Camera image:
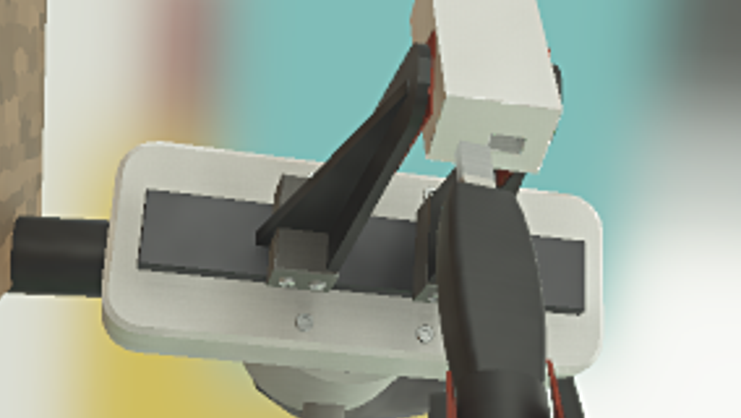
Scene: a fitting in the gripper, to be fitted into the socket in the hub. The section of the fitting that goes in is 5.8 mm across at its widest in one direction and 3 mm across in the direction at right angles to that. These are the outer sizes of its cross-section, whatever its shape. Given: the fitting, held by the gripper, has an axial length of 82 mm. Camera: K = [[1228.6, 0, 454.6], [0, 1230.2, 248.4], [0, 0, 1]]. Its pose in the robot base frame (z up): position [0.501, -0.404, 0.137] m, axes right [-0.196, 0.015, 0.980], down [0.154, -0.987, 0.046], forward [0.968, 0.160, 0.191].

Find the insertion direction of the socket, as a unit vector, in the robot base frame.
[0.59, 0.81, 0.01]

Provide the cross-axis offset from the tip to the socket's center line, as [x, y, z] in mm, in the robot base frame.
[4.0, -3.0, 8.3]

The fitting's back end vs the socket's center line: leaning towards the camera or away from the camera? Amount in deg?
Towards, 1°

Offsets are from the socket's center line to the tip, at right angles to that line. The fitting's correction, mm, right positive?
6.3 mm

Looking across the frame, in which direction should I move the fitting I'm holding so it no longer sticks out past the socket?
To the right.

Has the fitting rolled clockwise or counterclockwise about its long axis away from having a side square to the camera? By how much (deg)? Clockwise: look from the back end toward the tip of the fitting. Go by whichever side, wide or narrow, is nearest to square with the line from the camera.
Clockwise, 24°

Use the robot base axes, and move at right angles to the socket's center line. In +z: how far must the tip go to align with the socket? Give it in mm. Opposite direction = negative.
8.3

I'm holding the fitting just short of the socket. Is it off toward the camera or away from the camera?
It's off toward the camera.
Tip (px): (471, 148)
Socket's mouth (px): (506, 144)
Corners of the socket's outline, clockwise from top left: (491, 134), (525, 139), (519, 154), (486, 150)
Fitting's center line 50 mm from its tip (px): (497, 361)
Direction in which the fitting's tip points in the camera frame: [-0.07, -0.70, 0.71]
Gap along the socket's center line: 7.9 mm
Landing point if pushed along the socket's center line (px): (467, 120)
